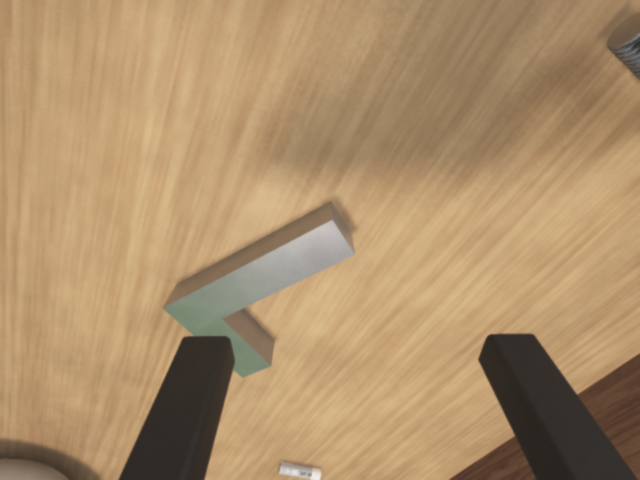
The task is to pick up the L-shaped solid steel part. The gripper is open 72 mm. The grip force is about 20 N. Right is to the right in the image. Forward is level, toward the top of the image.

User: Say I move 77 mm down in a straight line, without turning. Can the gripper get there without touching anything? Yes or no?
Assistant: Yes
